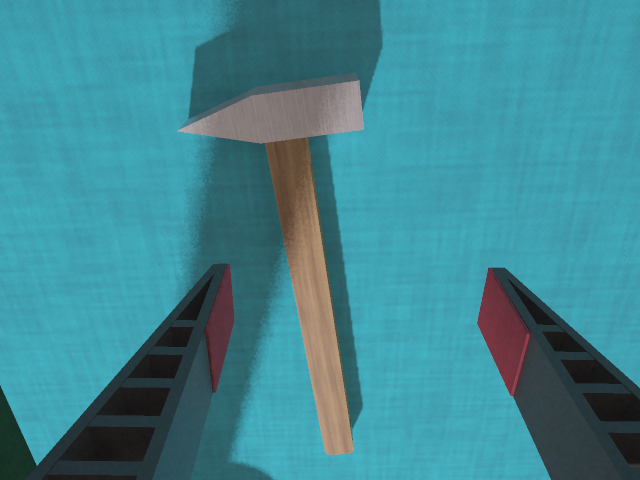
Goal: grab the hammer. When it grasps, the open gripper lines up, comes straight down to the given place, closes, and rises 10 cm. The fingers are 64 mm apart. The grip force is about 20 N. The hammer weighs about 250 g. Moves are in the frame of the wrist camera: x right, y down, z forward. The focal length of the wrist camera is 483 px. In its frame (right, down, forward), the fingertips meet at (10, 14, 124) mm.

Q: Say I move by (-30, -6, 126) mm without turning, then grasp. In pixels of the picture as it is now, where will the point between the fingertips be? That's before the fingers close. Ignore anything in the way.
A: (280, 255)

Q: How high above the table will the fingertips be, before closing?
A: 12 mm

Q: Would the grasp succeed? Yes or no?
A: Yes

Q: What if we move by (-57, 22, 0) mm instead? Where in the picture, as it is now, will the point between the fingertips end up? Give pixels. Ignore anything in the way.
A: (136, 379)

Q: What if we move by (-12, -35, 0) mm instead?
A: (310, 159)

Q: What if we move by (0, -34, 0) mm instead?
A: (357, 163)

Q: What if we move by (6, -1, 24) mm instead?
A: (370, 283)
